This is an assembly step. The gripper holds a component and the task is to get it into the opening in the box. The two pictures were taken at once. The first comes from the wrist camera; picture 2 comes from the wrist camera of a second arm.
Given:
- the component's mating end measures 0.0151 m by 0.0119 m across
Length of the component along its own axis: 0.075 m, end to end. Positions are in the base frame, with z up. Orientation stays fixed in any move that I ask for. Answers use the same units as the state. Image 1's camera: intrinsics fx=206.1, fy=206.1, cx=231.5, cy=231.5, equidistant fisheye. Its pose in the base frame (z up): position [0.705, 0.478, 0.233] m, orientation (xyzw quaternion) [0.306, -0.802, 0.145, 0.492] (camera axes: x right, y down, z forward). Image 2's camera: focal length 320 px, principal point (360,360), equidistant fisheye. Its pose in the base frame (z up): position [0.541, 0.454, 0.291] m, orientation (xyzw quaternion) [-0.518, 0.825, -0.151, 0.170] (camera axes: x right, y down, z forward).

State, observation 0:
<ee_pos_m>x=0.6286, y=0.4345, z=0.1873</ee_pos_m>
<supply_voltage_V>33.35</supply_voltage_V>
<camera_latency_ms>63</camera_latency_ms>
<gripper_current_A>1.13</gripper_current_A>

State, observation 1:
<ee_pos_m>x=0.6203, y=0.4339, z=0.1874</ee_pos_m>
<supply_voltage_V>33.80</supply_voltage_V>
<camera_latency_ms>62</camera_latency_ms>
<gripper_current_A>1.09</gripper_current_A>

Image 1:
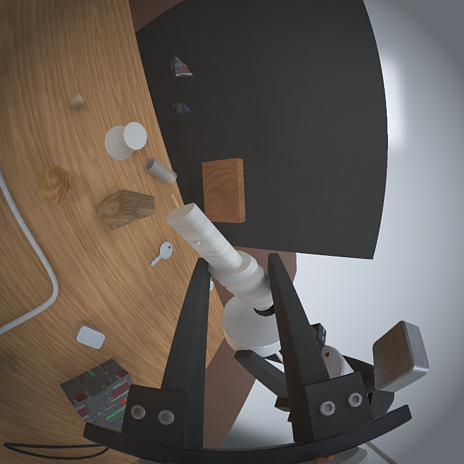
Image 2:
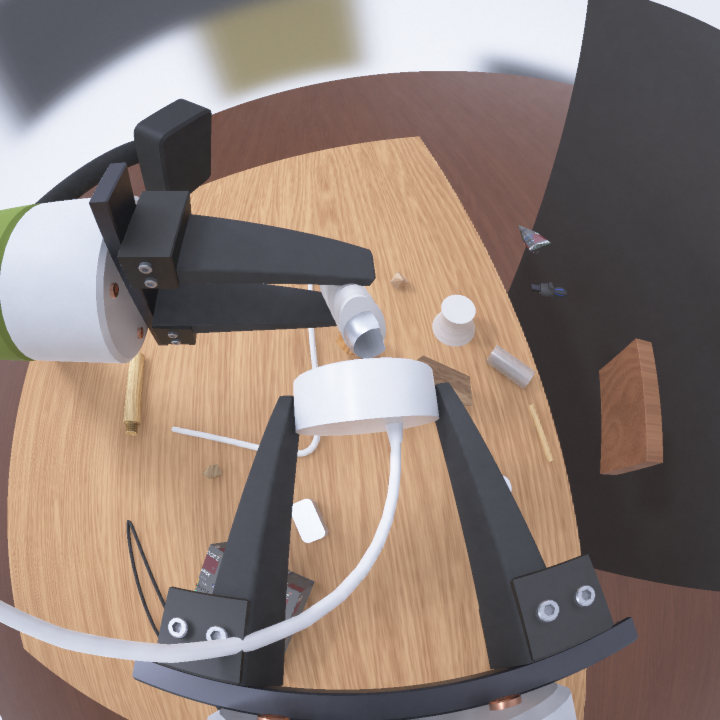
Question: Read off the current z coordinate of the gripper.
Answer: 0.1874 m
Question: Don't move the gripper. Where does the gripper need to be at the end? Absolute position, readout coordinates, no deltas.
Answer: x=0.6203, y=0.4339, z=0.1874
